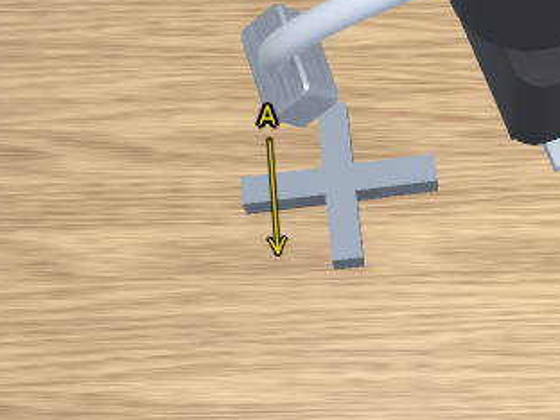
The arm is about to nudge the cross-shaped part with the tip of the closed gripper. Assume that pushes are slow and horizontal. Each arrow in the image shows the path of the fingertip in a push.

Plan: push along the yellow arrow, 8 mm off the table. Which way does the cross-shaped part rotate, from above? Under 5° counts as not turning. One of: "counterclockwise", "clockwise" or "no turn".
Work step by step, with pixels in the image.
The push goes from (269, 140) to (278, 252).
In the image, it goes mostly down.
The center of mass is at (340, 184).
The push's line passes left of the center of mass.
Pushing down, left of the center of mass, turns it counterclockwise.
Answer: counterclockwise
